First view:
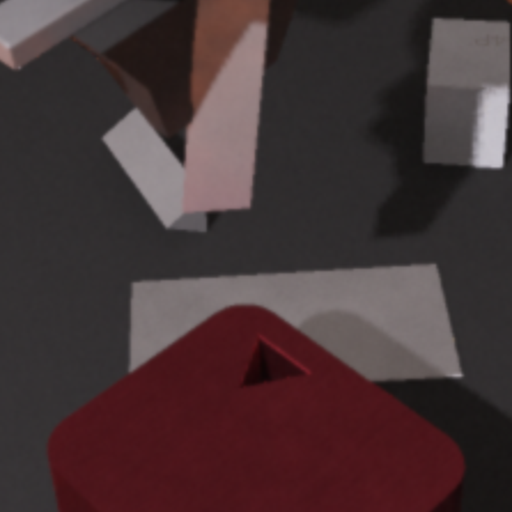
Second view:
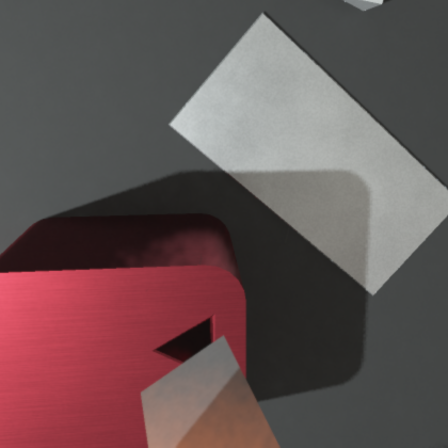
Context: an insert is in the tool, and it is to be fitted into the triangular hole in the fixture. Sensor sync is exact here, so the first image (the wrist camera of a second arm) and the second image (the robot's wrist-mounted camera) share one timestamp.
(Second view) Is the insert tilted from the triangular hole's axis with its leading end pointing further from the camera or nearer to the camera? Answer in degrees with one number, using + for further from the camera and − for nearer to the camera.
0.8

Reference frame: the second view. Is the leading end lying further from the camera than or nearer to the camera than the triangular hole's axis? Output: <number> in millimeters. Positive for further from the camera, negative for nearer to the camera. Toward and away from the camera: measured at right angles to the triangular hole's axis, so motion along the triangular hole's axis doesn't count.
-17.5

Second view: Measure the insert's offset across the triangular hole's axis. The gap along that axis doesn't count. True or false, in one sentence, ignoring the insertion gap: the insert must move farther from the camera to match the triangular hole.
True, it must move farther from the camera.

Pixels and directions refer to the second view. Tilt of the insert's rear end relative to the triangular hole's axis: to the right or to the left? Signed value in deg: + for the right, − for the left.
9.9

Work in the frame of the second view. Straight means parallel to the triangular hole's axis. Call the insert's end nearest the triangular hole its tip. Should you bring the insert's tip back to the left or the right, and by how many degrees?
The right, 9.9°

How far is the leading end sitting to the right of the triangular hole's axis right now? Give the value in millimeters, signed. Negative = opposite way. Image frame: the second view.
0.4
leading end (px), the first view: [211, 199]
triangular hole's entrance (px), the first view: [269, 364]
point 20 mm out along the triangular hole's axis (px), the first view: [266, 304]
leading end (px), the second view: [197, 383]
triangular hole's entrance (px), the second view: [194, 348]
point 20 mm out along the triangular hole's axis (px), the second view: [195, 397]
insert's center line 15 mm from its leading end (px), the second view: [217, 444]
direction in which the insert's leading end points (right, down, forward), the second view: [-0.29, -0.21, 0.94]
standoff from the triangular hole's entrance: 41.3 mm
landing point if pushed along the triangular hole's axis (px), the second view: [194, 283]
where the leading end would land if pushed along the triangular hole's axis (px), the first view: [221, 326]

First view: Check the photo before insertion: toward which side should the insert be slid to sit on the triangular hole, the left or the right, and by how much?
The right, 11.1 mm

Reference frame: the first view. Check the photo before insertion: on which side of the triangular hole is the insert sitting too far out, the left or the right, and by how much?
The left, 11.1 mm

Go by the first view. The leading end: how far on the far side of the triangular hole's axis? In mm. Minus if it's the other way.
13.5

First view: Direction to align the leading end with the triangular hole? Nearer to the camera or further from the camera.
nearer

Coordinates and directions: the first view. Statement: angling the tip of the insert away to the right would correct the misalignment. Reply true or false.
true

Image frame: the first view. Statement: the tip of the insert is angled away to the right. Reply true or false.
false
